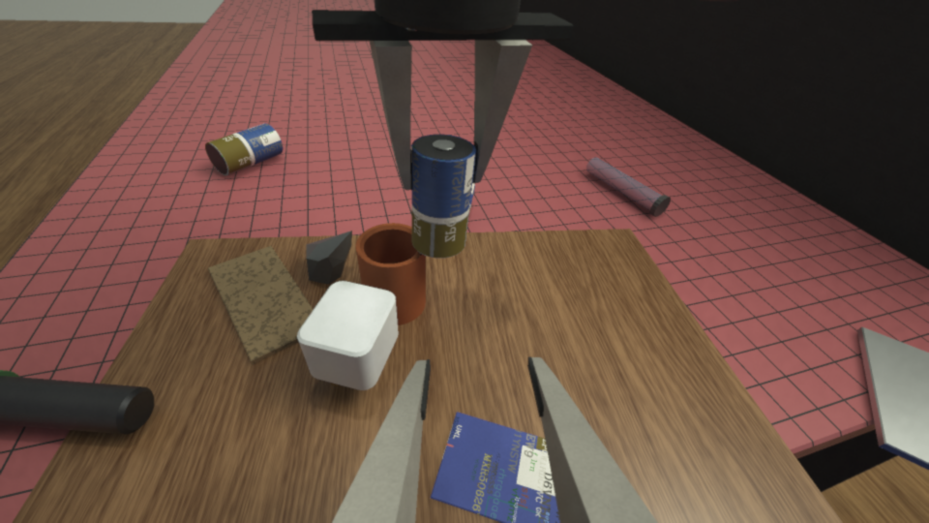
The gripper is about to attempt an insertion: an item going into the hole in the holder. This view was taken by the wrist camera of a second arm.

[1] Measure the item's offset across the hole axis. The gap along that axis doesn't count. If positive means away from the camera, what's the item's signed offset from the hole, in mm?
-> -3 mm

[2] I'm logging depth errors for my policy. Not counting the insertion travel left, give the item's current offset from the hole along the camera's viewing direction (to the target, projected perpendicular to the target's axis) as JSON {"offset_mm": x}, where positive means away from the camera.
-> {"offset_mm": -3}

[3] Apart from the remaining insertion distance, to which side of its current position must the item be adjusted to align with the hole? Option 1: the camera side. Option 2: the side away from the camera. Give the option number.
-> 2

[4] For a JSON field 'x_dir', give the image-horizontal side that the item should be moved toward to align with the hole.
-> left

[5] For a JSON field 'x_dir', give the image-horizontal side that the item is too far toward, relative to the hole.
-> right

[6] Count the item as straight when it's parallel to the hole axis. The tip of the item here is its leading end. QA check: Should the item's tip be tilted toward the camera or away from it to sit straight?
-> The tip should be tilted 2° away from the camera.
